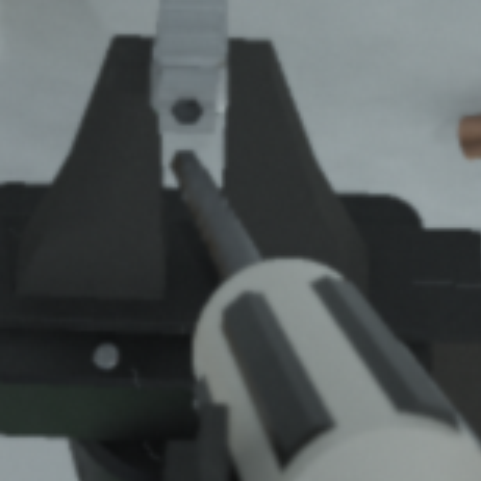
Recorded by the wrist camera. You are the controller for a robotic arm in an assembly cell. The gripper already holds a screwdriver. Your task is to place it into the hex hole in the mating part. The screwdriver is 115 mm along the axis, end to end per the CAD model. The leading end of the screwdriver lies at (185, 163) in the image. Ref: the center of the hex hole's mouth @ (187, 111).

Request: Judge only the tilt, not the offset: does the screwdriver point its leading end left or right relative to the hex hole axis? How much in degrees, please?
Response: left, 7°
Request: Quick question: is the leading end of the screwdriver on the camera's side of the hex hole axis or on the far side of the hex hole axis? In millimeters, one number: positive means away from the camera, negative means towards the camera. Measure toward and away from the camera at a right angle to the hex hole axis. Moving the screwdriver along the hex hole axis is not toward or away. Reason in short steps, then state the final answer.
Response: Leading end at (185, 163), hex hole at (187, 111)
Gap along the axis ≈ 11.1 mm
Pushed straight in, it lands at (187, 122)
Its miss has a component of 11.0 px away from the camera
Scale that way ≈ 6.05 px/mm
Offset = 11.0 / 6.05 = 1.8 mm
So: 1.8
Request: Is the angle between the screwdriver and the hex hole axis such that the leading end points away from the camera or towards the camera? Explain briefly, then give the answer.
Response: Leading end at (185, 163)
50 mm back along its center line: (238, 263)
If it were straight, that would be at (167, 421)
The difference has a component of 139.4 px towards the camera
At about 7.86 px/mm, that's 139.4 / 7.86 = 17.7 mm
Its rear end leans asin(17.7 / 50) = 21° that way, so its leading end points away from the camera
So: away
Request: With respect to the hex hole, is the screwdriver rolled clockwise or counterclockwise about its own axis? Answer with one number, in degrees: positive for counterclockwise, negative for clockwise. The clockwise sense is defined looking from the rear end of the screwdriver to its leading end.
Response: 2
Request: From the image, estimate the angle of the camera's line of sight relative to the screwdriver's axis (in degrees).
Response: 13°
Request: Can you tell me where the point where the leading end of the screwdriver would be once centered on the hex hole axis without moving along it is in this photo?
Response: (184, 152)
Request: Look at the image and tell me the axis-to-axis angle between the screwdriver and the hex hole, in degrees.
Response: 22°
